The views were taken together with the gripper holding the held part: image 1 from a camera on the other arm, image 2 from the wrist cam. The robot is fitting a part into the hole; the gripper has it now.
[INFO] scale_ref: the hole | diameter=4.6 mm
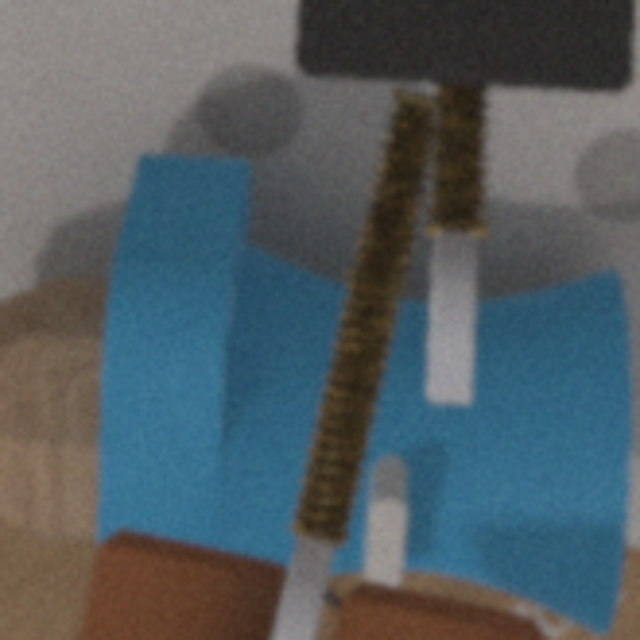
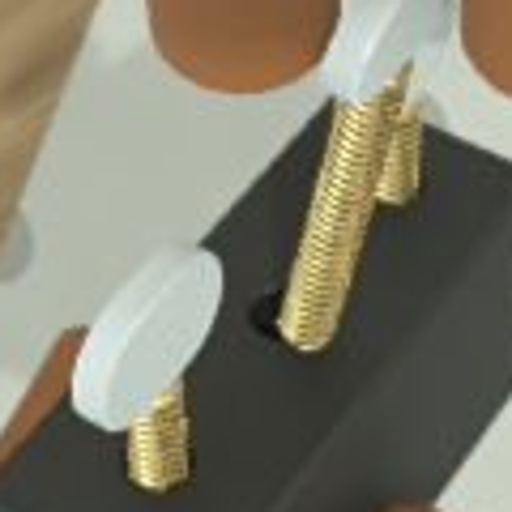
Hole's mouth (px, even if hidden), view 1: (462, 78)
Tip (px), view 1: (420, 94)
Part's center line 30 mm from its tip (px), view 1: (313, 554)
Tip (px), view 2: (306, 327)
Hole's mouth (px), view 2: (282, 312)
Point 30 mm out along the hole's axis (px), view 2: (281, 2)
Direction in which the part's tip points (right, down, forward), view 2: [-0.14, 0.70, 0.70]
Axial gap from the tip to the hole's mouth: 1.1 mm
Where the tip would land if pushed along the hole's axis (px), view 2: (306, 338)
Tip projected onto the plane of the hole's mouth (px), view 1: (421, 76)
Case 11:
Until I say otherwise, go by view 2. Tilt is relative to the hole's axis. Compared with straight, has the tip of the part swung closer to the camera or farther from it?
farther
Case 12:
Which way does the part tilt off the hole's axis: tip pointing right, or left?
Left
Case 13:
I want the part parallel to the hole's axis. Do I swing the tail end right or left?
Left
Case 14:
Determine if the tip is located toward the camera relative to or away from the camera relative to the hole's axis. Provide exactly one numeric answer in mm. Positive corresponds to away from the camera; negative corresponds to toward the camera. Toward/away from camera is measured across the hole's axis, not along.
-2.4
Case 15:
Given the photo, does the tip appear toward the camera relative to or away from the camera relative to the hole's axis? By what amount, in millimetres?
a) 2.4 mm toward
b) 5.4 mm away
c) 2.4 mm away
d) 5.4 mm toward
a
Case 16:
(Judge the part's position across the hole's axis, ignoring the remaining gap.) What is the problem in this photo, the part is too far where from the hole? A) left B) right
B
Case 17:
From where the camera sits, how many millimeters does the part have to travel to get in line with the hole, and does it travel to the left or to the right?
1.7 mm, to the left
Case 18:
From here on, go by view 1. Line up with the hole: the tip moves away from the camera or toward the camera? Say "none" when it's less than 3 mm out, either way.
none
